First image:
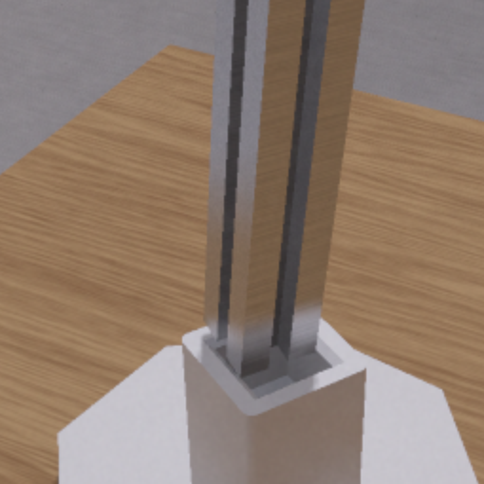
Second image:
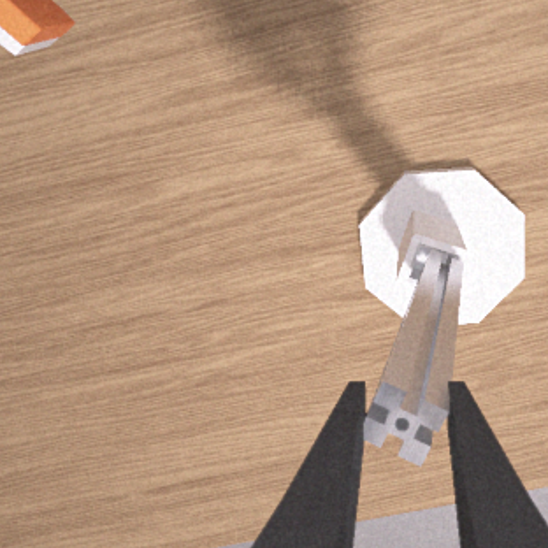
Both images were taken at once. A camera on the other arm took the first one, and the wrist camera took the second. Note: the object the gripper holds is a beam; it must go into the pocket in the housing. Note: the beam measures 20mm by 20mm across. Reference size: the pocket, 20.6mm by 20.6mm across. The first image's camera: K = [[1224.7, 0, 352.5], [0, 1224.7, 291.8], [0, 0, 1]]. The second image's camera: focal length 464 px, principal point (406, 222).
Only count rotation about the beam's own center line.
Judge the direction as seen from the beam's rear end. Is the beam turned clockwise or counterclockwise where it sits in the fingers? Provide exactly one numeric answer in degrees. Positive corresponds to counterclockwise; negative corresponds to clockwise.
-22
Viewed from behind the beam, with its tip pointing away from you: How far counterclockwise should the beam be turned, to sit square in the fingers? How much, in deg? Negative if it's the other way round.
+22
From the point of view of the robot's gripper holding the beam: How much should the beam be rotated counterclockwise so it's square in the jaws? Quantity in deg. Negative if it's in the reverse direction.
+22
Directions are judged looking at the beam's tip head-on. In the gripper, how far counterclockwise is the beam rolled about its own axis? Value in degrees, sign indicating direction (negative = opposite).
+22
